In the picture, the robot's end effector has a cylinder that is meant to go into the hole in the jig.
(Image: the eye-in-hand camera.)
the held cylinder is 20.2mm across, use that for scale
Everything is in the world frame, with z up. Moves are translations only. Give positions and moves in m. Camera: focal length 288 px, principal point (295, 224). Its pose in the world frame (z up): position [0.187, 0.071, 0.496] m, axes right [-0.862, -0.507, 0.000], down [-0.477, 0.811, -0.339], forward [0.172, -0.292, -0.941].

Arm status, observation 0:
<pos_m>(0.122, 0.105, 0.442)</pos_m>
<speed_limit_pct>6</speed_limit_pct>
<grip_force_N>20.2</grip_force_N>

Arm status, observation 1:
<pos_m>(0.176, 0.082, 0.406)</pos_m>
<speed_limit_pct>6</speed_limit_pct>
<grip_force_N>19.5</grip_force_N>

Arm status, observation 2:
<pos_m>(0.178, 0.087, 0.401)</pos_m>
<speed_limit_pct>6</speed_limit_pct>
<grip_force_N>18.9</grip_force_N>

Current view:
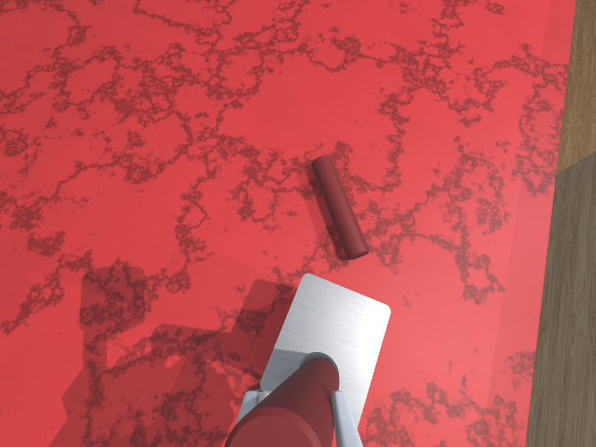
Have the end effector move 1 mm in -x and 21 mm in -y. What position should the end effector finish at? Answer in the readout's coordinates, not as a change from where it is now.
(0.177, 0.066, 0.401)
